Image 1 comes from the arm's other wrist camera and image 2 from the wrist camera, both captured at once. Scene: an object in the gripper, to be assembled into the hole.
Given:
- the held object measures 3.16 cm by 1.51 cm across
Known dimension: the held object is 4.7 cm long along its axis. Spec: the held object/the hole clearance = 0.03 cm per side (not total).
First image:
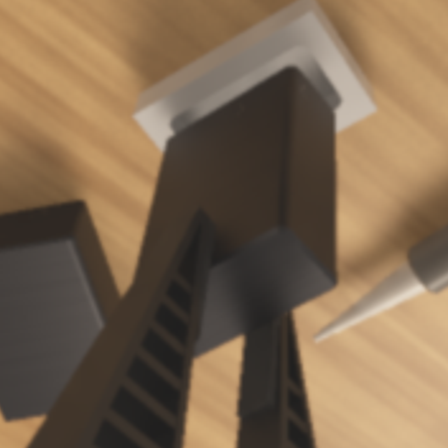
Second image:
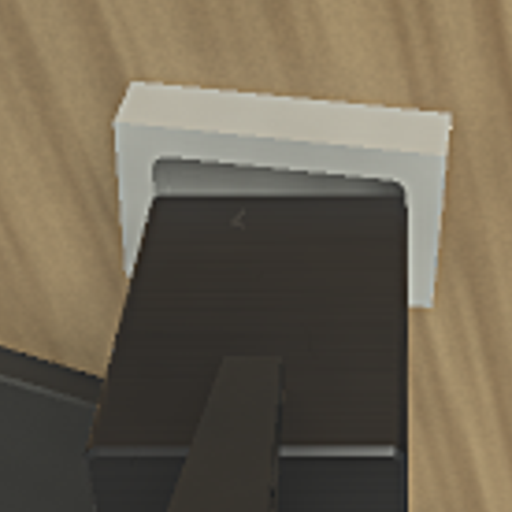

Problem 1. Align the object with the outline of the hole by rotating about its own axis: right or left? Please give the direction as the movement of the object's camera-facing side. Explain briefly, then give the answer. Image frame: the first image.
Across its leading end, its midline runs from (189, 163) to (314, 89)
Matched to the hole, that would run from (186, 160) to (317, 93)
So it's rolled about 4° left
=> Right
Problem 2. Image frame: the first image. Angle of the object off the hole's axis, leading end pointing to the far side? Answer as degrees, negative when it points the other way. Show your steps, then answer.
If it were straight, the object would be seen about 29° from end-on
It's seen about 35° from end-on
Its tail end leans 35 - 29 = 6° to the far side, so its leading end points to the near side
=> -6
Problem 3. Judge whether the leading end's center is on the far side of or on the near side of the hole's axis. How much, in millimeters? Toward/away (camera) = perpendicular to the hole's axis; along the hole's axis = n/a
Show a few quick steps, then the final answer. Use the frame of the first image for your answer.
The first image: leading end at (250, 127), hole at (255, 113)
The second image: leading end at (281, 241), hole at (278, 218)
Let g be the gap along the axis, d the offset away from the first image's camera, and s the offset to the right in the first image
s ≈ -0.9 mm
In the first image it looks 2.9 mm out along the axis: 0.47 g + 0.88 d = 2.9
In the second image it looks 2.8 mm out along the axis: 0.62 g - 0.71 d - 0.33 s = 2.8
Solving: g = 4.8 mm, d = 0.7 mm
=> Far side, 0.7 mm
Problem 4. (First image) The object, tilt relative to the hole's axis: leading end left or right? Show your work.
Leading end at (250, 127)
30 mm back along its center line: (238, 230)
If it were straight, that would be at (244, 215)
The difference has a component of 5.6 px left
At about 6.02 px/mm, that's 5.6 / 6.02 = 0.9 mm
Its tail end leans asin(0.9 / 30) = 2° that way, so its leading end points right
=> Right
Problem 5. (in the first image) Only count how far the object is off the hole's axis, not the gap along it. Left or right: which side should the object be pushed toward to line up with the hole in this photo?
right
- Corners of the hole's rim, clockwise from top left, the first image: (165, 122), (304, 41), (346, 103), (210, 179)
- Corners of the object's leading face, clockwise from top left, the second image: (155, 195), (402, 195), (402, 285), (165, 285)
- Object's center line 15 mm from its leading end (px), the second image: (272, 314)
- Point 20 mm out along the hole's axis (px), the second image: (251, 320)
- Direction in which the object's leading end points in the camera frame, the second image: [0.00, -0.57, 0.82]
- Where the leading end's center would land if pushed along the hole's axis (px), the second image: (287, 218)
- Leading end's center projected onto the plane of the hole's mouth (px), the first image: (251, 116)
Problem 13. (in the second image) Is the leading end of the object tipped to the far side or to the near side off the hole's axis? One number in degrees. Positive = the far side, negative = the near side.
5
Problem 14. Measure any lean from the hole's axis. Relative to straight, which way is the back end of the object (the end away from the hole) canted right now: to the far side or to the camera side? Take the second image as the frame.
Camera side
